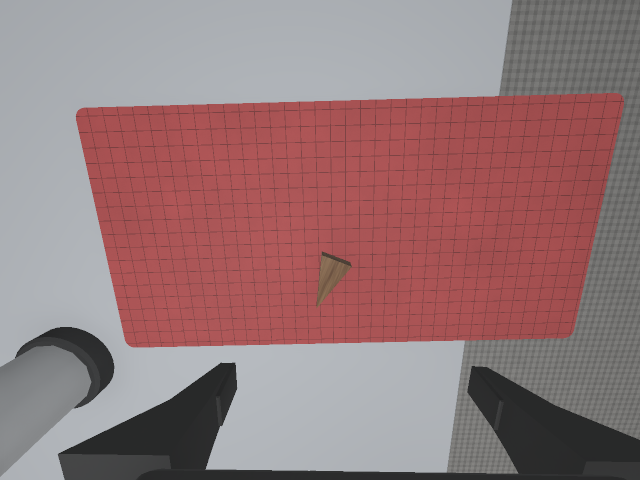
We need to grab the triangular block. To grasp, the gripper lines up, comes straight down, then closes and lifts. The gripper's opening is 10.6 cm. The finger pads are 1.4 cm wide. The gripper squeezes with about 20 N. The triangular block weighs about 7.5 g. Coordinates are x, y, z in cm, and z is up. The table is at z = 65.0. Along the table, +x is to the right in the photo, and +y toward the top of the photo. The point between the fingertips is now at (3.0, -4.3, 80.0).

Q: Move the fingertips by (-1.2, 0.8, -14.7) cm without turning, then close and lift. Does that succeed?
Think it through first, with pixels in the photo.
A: Open fingertips: (271, 260) and (375, 262)
Their height above the table: 0.2 cm
Way in: clear.
The fingers overlap it by 1.2 cm from their tips.
Width at the pads: 3.0 cm
Once gripped, the pads press on it head-on.
Weight: about 7.5 g
Center of mass: (329, 274), 1.3 cm horizontally from the middle of where it's gripped
The pads can hold that.
Answer: Yes.
